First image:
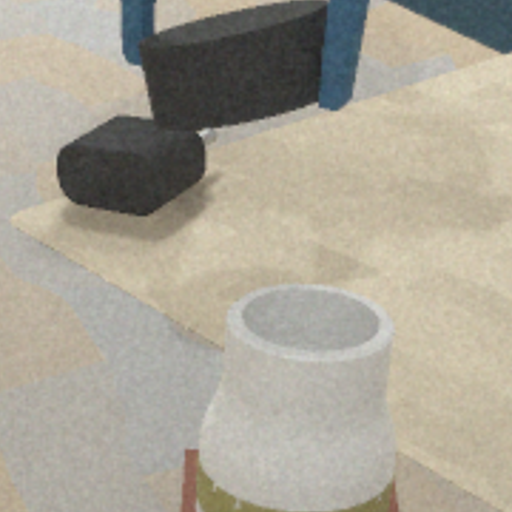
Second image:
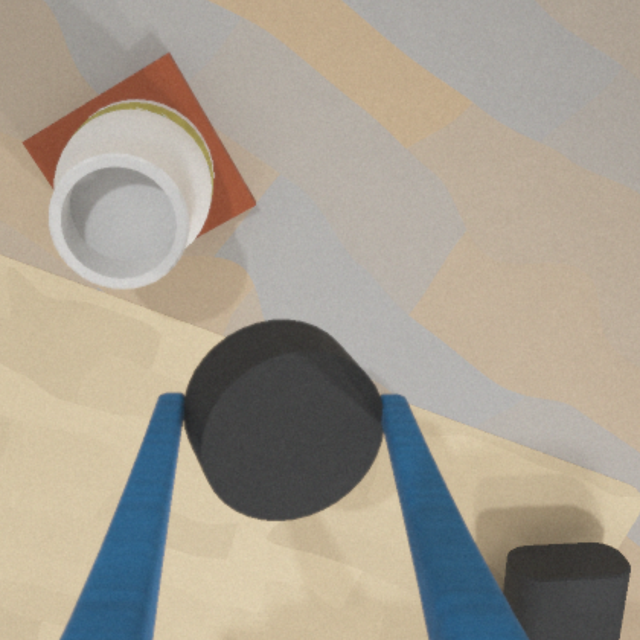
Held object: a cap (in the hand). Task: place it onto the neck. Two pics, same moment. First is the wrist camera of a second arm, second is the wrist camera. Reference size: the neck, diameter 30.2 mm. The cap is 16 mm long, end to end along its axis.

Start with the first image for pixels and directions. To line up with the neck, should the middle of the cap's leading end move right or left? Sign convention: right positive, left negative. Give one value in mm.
15

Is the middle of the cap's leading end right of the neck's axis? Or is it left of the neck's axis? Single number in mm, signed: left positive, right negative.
15

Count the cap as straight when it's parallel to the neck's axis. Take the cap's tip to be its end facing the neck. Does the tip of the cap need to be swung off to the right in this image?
No.

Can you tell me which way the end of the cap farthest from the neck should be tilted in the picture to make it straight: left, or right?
Right

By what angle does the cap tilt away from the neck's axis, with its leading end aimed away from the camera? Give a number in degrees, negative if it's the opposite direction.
-8

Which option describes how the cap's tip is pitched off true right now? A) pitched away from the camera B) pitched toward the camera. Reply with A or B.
B

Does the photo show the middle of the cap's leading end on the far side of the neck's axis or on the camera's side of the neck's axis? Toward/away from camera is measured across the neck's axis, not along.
Far side

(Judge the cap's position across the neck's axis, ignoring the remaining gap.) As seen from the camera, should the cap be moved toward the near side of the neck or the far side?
near
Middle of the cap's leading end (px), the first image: (246,105)
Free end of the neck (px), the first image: (310,318)
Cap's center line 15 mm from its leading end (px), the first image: (232,26)
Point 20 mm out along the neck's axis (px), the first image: (322,214)
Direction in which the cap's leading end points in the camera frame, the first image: [0.22, 0.89, 0.41]
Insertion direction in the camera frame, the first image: [-0.02, 0.82, 0.57]
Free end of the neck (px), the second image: (118,224)
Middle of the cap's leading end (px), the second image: (270,402)
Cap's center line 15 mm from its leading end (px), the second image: (294,437)
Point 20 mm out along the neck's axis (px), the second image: (105,254)
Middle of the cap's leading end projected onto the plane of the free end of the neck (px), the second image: (269,352)
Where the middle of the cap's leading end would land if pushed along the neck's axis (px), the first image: (238,221)

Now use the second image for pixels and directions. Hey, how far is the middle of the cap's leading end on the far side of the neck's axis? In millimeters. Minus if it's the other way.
24

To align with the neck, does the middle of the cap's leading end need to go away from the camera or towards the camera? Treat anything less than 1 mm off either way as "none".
Towards
